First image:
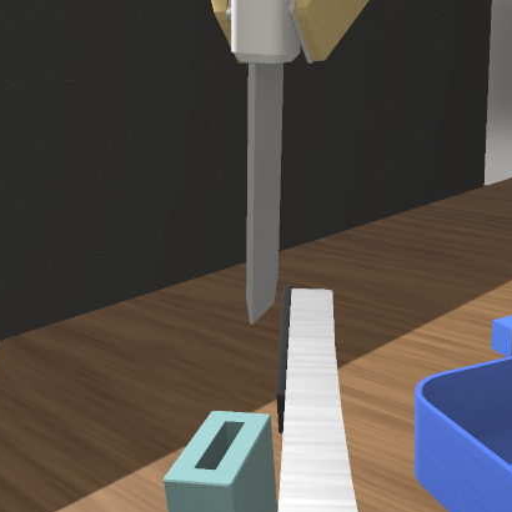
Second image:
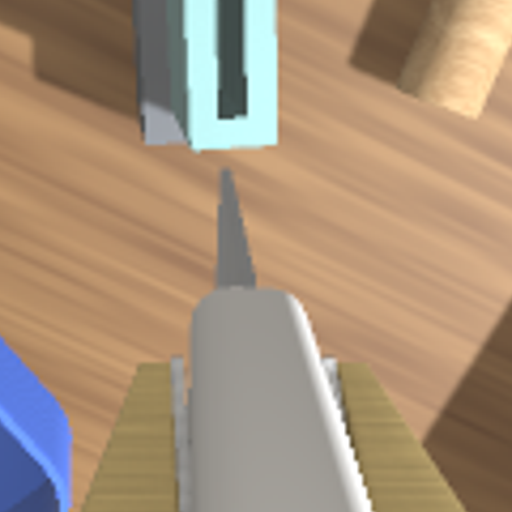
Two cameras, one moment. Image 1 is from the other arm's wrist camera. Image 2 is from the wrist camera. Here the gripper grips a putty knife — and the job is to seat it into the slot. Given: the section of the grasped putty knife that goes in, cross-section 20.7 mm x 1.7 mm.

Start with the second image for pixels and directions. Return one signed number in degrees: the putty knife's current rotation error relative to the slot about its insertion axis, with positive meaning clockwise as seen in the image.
4

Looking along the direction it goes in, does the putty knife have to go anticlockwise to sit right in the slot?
Yes

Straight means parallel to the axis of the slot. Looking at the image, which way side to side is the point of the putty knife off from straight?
Right

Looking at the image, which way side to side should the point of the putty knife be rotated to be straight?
Left

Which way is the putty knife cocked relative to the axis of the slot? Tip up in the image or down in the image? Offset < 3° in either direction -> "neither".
neither

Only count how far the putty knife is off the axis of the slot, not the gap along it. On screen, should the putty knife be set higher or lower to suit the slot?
higher
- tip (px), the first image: [262, 313]
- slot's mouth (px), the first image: [220, 444]
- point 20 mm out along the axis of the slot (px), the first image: [213, 374]
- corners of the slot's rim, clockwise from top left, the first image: [225, 421], [245, 422], [215, 470], [193, 468]
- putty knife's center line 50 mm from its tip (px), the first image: [265, 126]
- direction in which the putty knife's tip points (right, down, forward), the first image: [-0.05, 0.92, 0.39]
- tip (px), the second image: [221, 216]
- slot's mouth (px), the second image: [231, 55]
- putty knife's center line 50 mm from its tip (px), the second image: [237, 320]
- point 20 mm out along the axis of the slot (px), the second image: [247, 67]
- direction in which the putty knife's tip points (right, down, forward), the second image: [0.09, -0.26, 0.96]
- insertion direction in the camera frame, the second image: [0.00, -0.26, 0.97]
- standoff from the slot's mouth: 27.6 mm
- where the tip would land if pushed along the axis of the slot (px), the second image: [203, 180]
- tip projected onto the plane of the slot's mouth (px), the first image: [268, 403]
